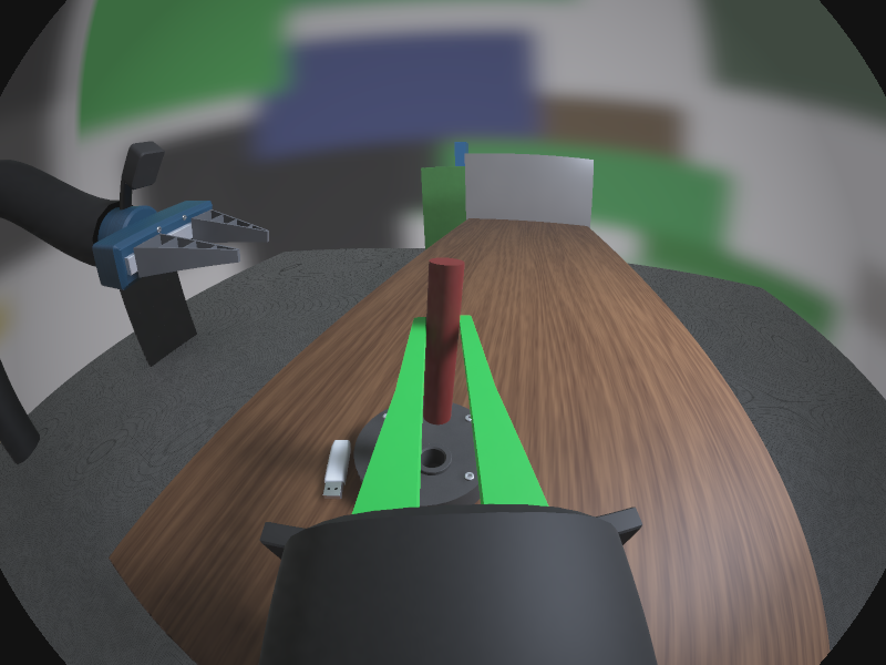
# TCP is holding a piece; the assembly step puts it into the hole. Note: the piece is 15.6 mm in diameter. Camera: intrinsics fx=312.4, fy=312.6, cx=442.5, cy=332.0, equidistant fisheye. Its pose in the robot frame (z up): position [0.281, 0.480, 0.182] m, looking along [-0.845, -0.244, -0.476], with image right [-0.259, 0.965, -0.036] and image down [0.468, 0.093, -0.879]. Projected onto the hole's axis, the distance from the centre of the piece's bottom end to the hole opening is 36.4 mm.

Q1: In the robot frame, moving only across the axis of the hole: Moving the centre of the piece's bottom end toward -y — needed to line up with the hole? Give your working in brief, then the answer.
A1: Move to the right ≈ -4.8 mm, along [-0.33, 0.94, 0.00]
Move further from the camera ≈ -0.3 mm, along [-0.94, -0.33, 0.00]
y: -4.8 × 0.94 + -0.3 × -0.33 = -4.4 mm
Final answer: Yes
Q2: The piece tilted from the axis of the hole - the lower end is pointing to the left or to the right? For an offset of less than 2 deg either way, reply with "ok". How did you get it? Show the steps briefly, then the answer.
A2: Lower end at (437, 415)
50 mm back along its center line: (442, 334)
If it were straight, that would be at (432, 337)
The difference has a component of 10.4 px to the right
At about 2.12 px/mm, that's 10.4 / 2.12 = 4.9 mm
Its upper end leans asin(4.9 / 50) = 6° that way, so its lower end points to the left
Final answer: Left
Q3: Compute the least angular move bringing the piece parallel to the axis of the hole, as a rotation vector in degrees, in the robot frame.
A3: [4, 4, 0]
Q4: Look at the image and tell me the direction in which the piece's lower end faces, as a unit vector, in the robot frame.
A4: [0.08, -0.08, -0.99]
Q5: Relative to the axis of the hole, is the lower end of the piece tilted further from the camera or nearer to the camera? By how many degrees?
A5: Nearer, 3 deg
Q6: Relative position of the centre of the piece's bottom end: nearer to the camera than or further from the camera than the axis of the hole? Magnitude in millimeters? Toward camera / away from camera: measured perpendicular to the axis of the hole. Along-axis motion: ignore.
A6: Further, 0.3 mm
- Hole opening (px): (432, 457)
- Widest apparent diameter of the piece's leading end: 28 px
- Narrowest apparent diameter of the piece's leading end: 18 px
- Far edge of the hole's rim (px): (431, 447)
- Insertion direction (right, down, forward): [0.04, 0.88, 0.48]
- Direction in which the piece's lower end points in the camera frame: [-0.06, 0.90, 0.43]
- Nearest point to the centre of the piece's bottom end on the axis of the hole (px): (428, 416)
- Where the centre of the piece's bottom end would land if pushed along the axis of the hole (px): (439, 456)
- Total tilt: 6 deg
